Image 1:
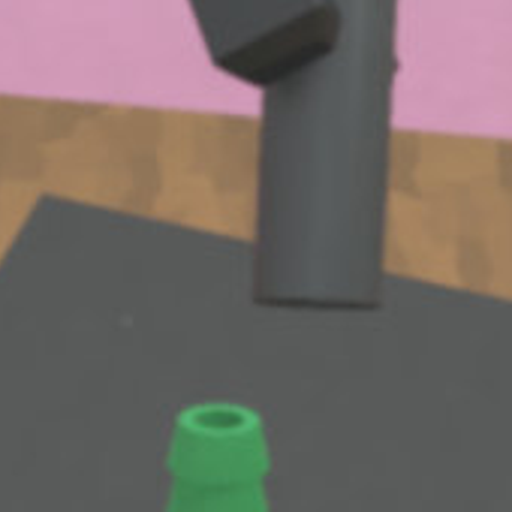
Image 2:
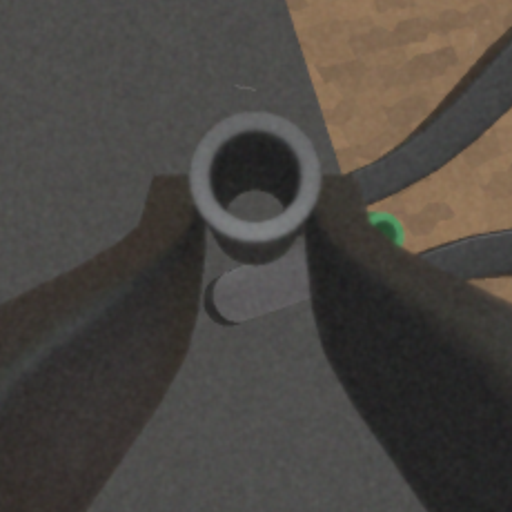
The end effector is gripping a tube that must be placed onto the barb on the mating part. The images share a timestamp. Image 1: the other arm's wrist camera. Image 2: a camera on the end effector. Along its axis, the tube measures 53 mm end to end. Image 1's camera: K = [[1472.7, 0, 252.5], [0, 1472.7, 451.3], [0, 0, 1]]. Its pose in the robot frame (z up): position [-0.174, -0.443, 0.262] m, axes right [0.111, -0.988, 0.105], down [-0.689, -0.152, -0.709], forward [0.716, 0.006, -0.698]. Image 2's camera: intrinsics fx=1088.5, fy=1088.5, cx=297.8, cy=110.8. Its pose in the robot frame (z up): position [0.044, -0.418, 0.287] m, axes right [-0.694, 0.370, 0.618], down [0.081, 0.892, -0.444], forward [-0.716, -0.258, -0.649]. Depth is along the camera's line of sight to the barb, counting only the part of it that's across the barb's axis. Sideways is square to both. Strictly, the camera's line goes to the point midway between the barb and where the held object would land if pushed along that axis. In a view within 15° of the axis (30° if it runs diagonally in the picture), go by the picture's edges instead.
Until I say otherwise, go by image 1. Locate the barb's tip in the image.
(219, 419)
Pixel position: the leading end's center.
(316, 306)
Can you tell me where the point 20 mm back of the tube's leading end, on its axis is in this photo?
(327, 96)
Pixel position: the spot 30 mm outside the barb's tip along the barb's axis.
(226, 53)
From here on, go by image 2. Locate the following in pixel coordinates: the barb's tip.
(384, 233)
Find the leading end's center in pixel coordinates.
(255, 221)
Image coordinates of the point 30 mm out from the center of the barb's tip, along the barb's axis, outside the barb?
(484, 191)
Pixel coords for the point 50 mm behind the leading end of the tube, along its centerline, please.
(255, 179)
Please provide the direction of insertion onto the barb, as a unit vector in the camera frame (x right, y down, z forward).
[-0.36, 0.28, 0.89]
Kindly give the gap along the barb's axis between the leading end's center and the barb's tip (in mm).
3.8 mm
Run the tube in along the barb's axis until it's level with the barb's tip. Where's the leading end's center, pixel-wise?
(247, 226)
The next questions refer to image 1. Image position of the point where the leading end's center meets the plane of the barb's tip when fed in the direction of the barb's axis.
(314, 343)
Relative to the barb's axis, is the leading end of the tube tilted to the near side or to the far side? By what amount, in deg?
near side, 20.3°
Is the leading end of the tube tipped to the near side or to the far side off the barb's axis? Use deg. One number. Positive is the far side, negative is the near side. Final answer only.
-20.3
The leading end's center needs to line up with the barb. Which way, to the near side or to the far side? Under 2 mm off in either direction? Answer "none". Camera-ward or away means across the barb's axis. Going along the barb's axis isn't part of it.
near side
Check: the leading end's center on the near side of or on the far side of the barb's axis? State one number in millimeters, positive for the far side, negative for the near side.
20.8
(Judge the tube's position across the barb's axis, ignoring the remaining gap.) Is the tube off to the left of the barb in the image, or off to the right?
It's off to the right.
